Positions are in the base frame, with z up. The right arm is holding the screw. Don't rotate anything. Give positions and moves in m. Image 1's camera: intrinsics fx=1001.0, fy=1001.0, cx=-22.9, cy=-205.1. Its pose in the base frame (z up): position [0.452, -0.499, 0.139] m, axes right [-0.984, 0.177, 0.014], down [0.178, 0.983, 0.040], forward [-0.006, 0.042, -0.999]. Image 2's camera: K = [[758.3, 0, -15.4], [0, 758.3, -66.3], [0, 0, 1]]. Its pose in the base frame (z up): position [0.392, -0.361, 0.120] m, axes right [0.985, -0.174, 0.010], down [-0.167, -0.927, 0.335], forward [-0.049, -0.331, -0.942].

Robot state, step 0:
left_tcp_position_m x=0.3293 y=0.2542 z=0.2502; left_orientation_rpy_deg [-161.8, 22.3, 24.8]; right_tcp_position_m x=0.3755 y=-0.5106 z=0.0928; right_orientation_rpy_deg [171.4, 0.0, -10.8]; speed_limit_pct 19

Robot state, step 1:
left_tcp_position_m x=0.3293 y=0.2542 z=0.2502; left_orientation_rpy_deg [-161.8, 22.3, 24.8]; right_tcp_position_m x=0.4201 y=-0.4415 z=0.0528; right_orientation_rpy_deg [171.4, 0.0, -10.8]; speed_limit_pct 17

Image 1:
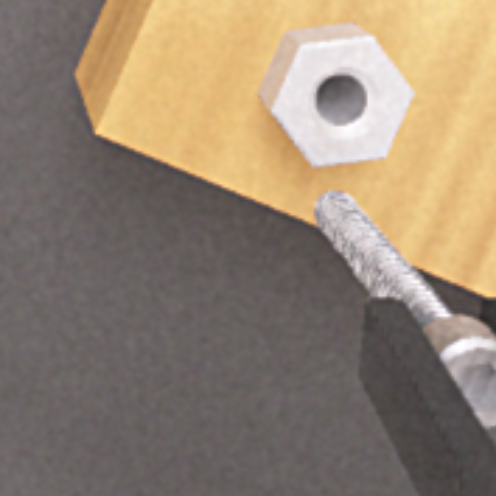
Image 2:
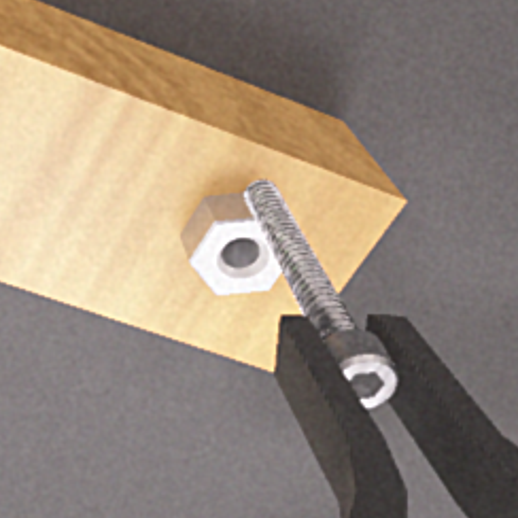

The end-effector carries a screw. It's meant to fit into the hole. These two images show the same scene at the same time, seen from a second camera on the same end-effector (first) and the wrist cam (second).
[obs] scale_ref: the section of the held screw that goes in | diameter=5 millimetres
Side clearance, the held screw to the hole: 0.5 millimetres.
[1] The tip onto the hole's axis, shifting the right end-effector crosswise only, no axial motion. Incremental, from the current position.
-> x=-0.0032 y=-0.0119 z=0.0000
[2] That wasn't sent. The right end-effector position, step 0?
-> x=0.3755 y=-0.5106 z=0.0928
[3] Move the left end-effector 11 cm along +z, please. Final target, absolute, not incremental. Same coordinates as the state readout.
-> x=0.3293 y=0.2542 z=0.3602
